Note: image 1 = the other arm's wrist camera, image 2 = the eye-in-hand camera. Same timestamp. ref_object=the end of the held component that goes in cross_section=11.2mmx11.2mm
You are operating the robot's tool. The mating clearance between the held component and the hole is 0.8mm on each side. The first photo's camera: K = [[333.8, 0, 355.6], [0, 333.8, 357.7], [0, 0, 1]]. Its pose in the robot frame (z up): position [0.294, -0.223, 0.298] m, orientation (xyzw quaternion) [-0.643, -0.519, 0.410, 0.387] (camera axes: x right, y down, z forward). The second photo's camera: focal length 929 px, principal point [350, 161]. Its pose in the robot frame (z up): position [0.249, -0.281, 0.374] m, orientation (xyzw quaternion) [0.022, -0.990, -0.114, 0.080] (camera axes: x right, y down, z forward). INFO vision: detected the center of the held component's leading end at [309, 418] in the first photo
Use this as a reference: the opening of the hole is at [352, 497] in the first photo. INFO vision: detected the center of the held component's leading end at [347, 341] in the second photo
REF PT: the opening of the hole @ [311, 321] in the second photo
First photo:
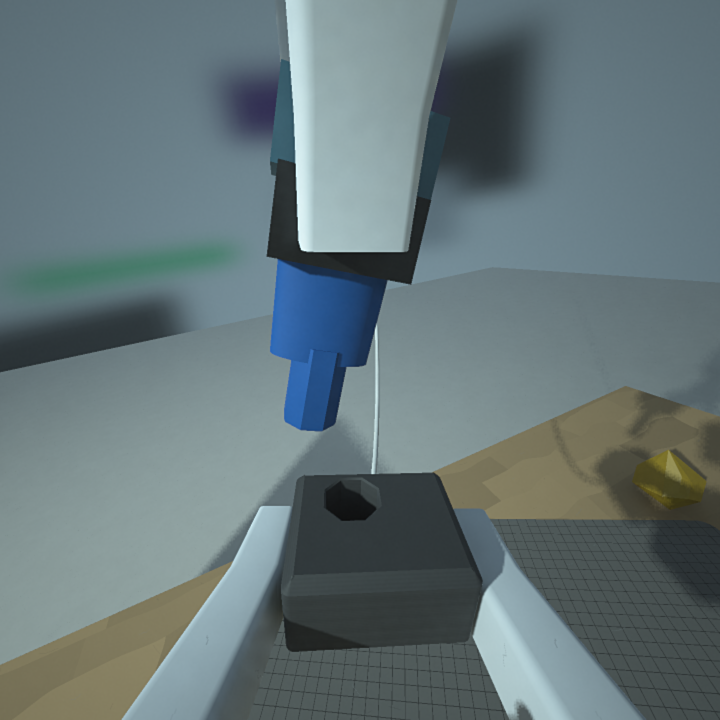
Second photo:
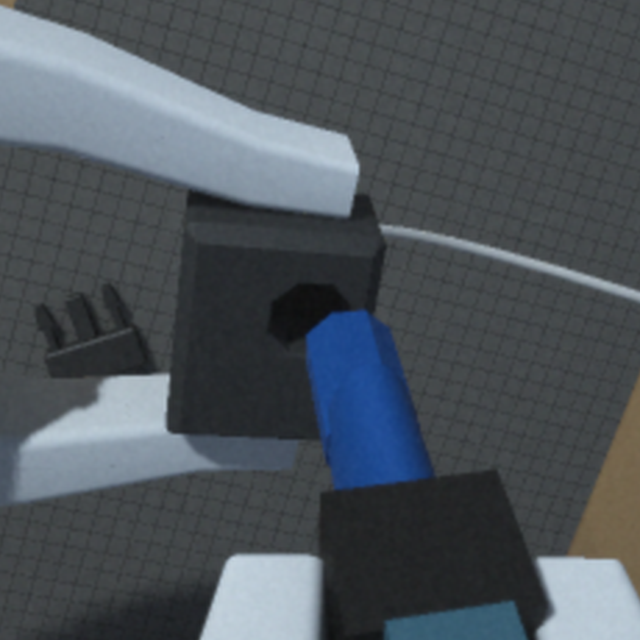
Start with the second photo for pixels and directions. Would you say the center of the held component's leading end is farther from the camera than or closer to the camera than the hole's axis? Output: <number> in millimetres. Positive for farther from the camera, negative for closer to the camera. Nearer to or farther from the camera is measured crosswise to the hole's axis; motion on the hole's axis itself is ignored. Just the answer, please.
-9.1
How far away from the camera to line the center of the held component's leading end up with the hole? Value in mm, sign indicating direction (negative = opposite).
9.1
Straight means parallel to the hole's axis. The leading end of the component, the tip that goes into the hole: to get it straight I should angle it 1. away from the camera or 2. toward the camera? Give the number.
1
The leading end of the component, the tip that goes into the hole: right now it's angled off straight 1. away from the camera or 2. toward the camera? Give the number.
2
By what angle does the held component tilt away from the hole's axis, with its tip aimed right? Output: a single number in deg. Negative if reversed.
-2
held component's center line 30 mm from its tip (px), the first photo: [332, 283]
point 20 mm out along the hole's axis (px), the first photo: [354, 427]
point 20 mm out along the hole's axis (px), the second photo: [322, 397]
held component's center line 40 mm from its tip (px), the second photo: [417, 624]
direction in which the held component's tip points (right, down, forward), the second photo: [-0.18, -0.53, 0.83]
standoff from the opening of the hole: 21.3 mm
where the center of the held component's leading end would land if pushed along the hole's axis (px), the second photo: [331, 266]
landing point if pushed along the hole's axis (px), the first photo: [311, 493]
